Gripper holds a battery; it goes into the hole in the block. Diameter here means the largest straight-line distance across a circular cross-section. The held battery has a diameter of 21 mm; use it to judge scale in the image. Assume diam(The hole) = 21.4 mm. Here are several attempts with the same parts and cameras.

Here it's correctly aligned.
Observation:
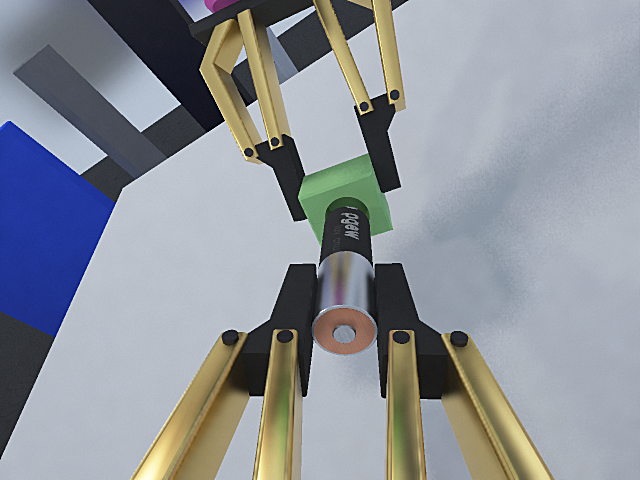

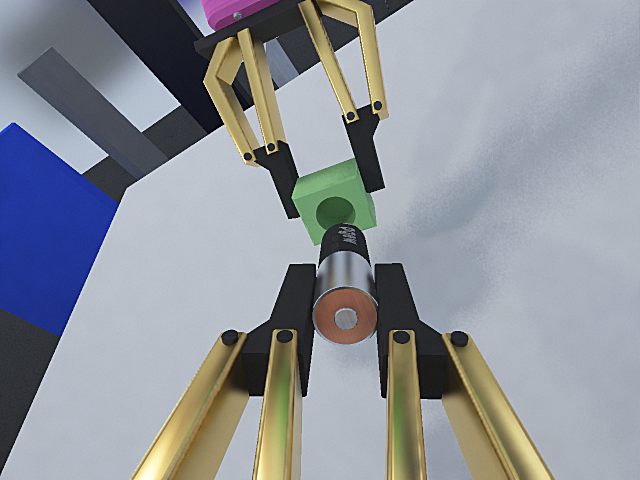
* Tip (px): (343, 244)
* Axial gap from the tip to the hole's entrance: 31 mm

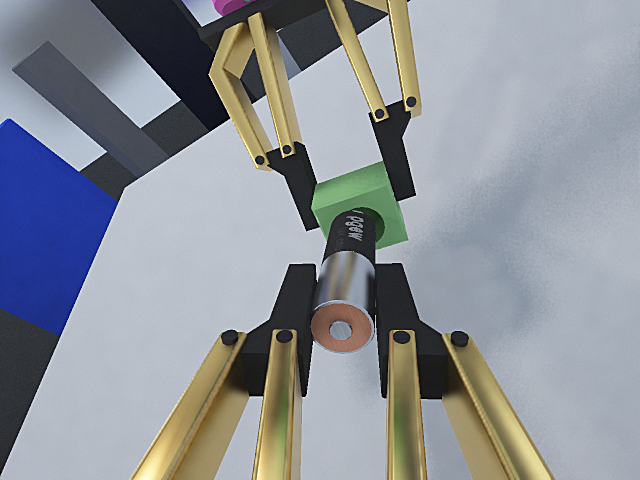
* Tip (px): (352, 231)
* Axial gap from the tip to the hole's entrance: 3 mm

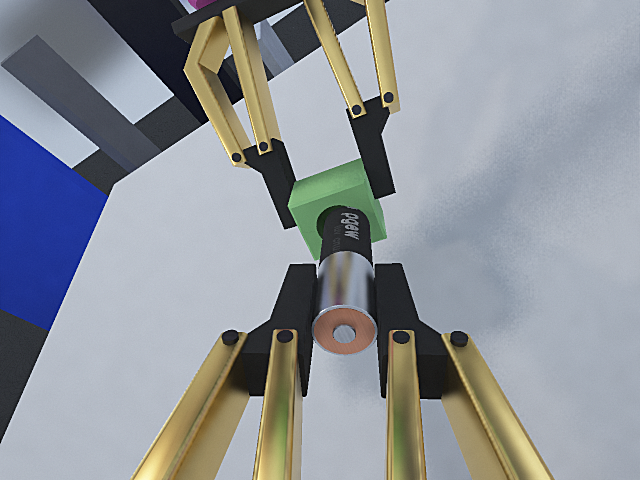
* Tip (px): (346, 226)
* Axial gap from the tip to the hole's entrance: 0 mm

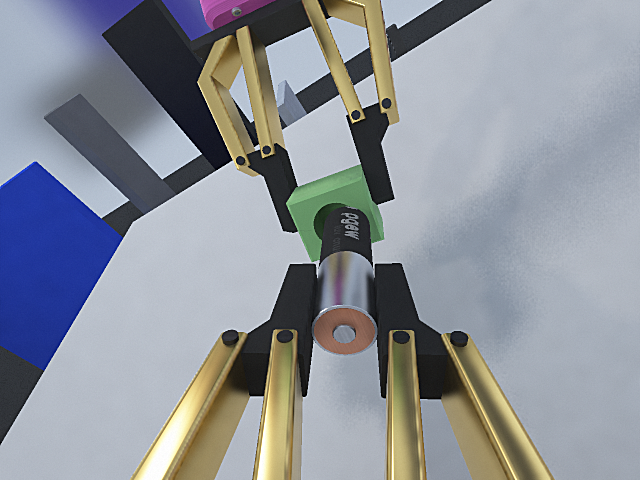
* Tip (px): (346, 226)
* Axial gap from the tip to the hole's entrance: 1 mm

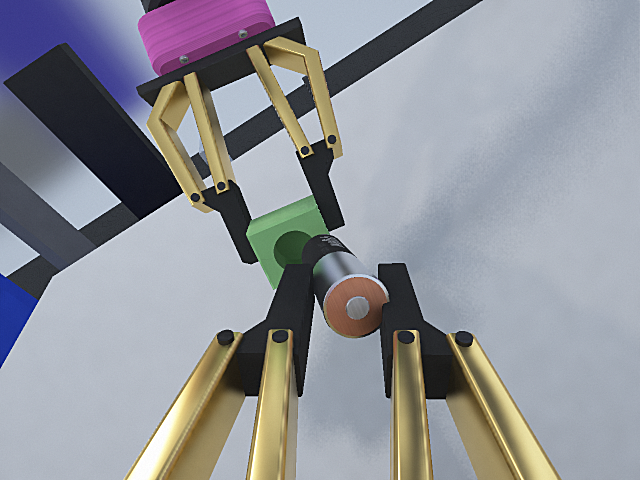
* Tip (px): (323, 255)
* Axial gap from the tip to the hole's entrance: 9 mm

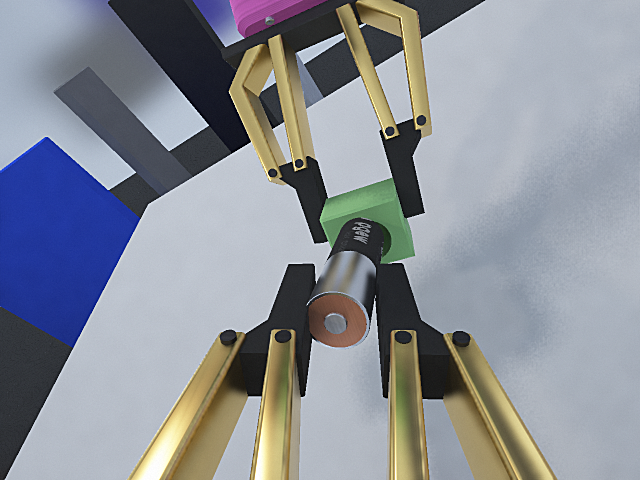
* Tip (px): (361, 238)
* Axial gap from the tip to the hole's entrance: 3 mm
